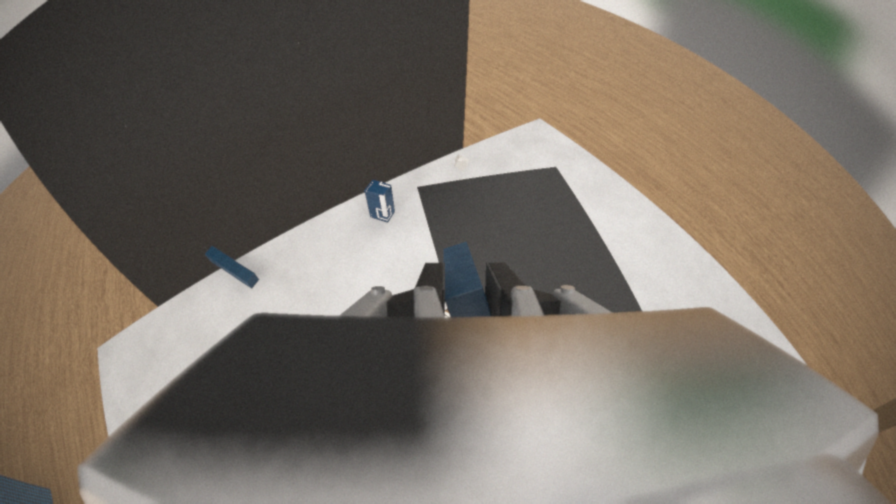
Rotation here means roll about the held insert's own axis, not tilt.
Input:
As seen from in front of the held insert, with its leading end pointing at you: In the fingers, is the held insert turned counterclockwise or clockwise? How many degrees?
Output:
clockwise, 17.8 degrees
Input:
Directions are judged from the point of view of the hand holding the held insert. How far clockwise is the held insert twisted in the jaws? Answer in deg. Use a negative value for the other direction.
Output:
-17.8
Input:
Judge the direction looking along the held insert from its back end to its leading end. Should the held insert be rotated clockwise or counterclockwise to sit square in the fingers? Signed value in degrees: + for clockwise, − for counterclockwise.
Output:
17.8
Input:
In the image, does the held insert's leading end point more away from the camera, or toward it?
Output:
away
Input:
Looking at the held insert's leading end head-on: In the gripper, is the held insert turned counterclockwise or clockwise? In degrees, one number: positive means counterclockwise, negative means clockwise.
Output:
-17.8
